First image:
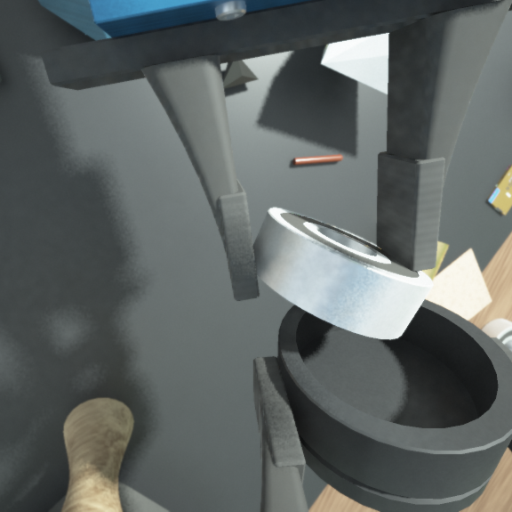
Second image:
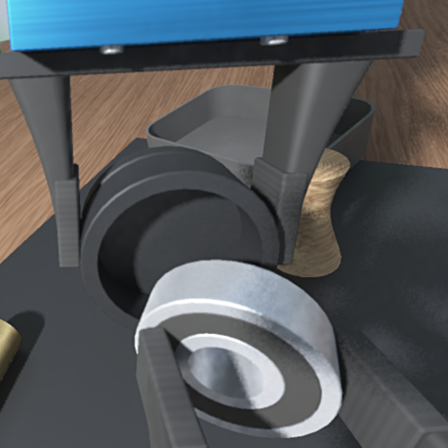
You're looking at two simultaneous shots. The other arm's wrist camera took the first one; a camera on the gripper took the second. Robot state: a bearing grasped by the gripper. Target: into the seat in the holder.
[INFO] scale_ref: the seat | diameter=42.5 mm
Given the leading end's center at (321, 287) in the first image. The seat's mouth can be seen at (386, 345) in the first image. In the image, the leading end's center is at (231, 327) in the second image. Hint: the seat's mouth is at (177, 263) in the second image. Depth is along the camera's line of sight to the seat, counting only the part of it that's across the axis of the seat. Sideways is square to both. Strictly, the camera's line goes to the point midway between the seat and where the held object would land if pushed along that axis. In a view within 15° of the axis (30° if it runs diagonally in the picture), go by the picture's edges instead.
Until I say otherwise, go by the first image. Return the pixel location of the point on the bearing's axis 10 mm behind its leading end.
(339, 253)
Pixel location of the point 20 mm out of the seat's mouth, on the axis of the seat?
(401, 275)
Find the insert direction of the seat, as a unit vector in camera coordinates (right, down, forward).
[0.07, 0.89, 0.45]
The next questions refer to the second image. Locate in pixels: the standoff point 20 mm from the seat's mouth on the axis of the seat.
(200, 316)
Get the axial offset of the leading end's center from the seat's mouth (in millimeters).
9.2
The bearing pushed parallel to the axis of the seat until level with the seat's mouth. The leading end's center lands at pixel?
(219, 303)
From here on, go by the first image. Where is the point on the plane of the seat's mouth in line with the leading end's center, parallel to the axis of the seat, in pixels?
(318, 314)
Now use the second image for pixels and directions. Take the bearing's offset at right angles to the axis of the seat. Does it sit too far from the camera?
Yes.
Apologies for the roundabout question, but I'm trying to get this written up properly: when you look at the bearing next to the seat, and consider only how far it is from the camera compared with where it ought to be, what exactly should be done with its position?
Move it closer to the camera
